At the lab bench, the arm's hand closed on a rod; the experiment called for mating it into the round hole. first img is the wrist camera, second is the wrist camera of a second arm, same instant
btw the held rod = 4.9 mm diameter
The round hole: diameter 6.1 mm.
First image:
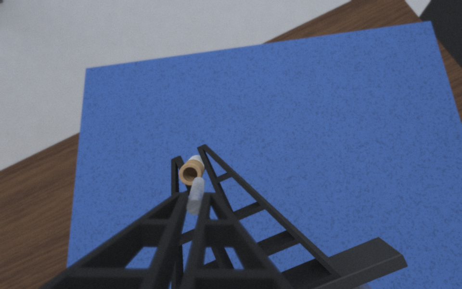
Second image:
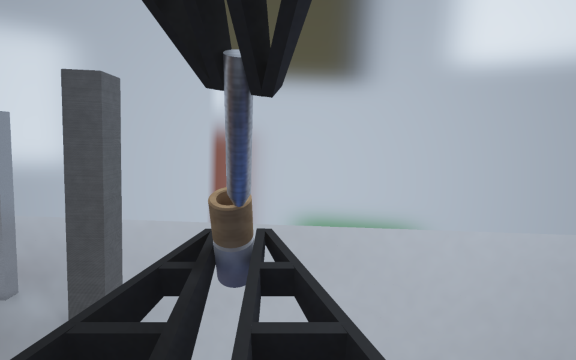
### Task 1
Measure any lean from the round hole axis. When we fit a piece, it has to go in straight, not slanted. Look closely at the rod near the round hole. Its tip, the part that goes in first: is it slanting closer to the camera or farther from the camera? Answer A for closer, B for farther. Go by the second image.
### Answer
B
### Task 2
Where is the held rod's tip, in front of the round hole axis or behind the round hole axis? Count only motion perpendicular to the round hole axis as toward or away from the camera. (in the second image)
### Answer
In front
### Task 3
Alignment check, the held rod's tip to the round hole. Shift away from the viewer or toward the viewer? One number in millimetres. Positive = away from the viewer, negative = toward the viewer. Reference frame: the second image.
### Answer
+4
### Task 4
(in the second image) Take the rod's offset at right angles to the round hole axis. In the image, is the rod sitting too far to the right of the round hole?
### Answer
Yes
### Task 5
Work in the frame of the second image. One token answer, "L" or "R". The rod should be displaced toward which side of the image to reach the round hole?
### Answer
L
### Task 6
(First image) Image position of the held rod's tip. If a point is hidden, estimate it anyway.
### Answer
(199, 180)
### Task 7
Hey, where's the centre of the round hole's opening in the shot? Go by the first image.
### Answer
(189, 174)
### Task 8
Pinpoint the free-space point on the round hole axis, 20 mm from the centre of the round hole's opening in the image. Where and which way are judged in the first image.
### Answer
(180, 187)
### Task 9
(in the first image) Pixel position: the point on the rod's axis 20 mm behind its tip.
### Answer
(196, 196)
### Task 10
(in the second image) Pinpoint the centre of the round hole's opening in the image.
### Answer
(229, 196)
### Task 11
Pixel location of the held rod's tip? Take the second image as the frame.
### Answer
(239, 203)
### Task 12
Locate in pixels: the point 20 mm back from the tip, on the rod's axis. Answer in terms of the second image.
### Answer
(238, 113)
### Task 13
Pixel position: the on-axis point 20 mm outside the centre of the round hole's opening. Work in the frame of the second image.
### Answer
(222, 108)
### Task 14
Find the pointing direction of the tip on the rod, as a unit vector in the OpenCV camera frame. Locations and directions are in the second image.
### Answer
[-0.07, 0.83, 0.55]
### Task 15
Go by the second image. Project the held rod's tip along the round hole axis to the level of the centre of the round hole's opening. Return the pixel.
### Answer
(239, 206)
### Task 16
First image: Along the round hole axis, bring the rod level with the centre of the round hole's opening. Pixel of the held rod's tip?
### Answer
(199, 180)
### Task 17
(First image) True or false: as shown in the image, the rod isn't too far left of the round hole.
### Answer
True
